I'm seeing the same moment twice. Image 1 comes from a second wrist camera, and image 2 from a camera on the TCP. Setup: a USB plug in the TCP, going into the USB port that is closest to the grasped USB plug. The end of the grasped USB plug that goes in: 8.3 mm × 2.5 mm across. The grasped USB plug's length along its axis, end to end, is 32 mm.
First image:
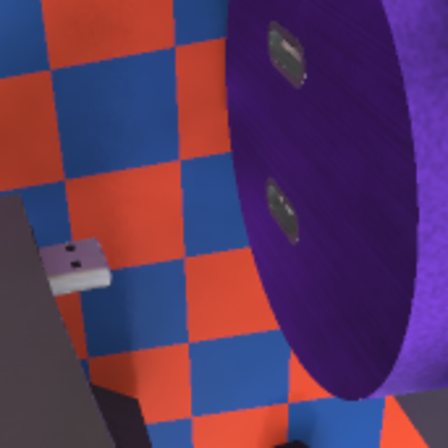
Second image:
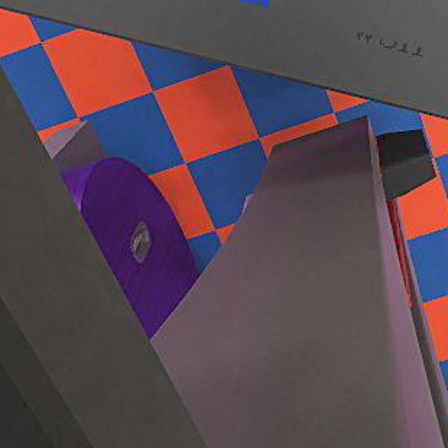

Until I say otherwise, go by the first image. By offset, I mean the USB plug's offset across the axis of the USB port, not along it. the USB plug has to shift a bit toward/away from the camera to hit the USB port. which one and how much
away, 2.5 mm
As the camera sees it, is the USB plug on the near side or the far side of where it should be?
the near side
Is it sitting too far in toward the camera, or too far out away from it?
Too far in toward the camera
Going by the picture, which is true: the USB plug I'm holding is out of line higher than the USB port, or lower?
lower
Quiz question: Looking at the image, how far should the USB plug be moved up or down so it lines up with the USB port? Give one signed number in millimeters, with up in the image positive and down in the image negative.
+2.3 mm
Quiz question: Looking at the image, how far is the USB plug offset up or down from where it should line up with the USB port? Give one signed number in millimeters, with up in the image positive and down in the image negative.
-2.3 mm
